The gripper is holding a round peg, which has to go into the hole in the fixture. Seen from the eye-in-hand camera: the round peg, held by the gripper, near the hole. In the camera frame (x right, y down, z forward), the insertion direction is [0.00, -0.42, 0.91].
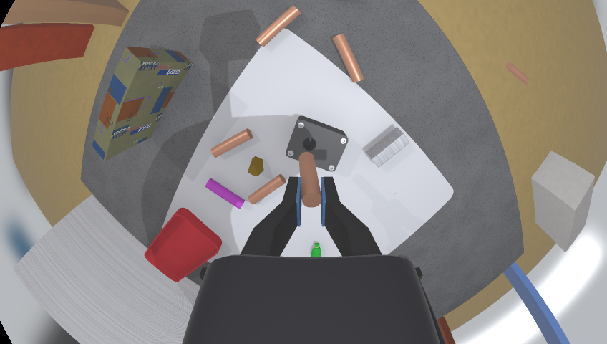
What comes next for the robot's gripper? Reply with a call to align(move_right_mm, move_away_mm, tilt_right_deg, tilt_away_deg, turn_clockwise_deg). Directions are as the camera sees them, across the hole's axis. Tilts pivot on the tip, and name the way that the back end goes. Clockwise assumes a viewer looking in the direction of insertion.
align(2.3, 0.3, -5, -9, 0)
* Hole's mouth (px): (309, 144)
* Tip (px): (306, 158)
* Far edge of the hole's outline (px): (309, 150)
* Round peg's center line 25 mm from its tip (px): (308, 175)
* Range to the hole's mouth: 22.5 cm

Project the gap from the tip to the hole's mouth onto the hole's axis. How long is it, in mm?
Unclear at this size: probably 38 to 62 mm. A closer look would settle it.
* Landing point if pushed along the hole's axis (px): (307, 143)
